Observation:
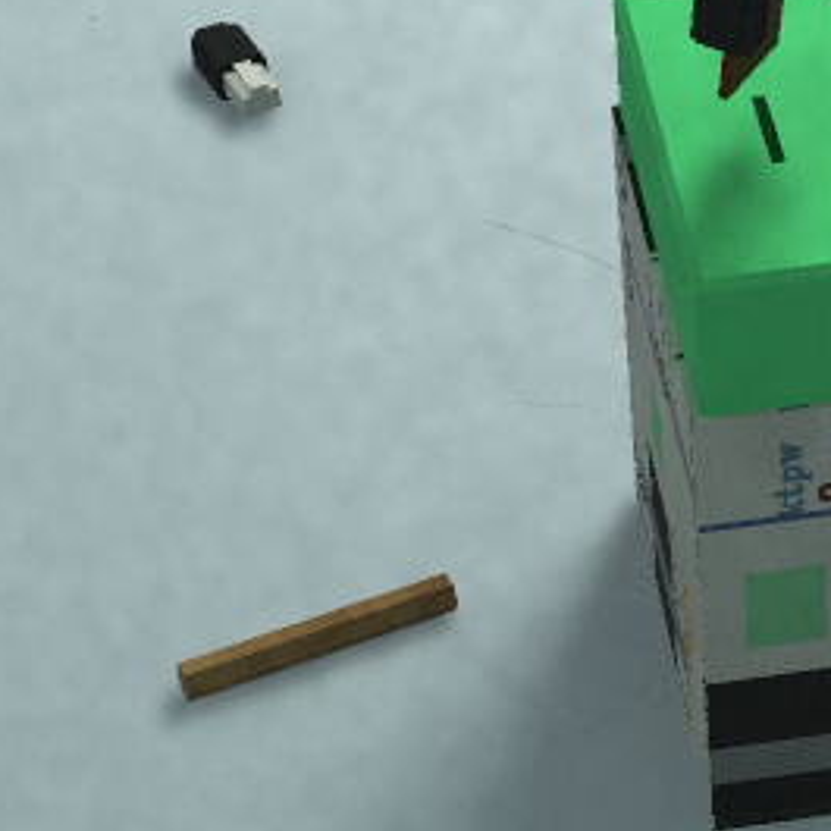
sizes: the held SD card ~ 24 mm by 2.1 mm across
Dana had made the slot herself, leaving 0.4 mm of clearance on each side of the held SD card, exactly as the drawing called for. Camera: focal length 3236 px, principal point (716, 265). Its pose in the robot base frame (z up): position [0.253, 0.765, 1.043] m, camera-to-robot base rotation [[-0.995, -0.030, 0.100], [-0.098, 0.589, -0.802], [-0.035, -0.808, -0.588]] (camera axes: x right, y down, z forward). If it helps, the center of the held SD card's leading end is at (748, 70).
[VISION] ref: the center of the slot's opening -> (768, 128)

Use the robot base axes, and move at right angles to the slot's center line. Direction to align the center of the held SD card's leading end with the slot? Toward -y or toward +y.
+y
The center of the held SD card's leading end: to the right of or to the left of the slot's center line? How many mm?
Left, 3.6 mm
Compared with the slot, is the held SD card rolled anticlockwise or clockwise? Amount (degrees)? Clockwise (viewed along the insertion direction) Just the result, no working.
Clockwise, 35°
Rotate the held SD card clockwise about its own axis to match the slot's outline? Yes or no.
No
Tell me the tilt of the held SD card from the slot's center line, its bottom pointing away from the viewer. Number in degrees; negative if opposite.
2
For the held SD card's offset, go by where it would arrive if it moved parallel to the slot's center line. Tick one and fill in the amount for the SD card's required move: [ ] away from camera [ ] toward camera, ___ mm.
Toward camera, 3.2 mm
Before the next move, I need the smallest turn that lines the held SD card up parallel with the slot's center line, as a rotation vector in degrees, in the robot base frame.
[1, 7, 0]
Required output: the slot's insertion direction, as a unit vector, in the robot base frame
[0.00, 0.00, -1.00]
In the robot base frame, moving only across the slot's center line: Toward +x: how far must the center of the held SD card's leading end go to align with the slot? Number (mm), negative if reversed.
-4.0
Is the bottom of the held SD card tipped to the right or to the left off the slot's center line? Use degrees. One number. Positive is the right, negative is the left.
-7
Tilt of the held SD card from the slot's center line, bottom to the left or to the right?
Left
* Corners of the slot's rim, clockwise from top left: (750, 96), (764, 95), (786, 161), (772, 163)
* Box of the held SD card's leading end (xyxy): [717, 41, 778, 101]
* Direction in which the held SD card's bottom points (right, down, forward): [-0.09, 0.79, 0.61]
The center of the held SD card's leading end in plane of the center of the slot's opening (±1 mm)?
No
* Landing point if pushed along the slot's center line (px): (750, 120)
